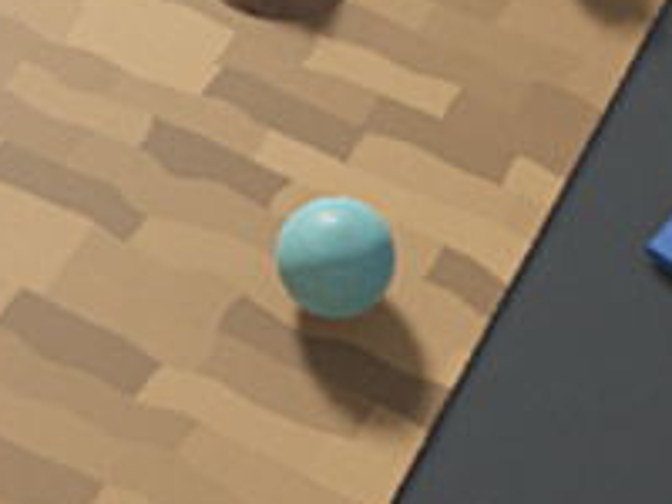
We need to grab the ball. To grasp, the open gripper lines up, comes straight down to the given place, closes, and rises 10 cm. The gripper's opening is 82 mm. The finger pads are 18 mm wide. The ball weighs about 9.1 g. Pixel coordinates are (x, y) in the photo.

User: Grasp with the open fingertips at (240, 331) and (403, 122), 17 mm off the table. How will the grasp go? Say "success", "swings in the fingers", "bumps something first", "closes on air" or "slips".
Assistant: success
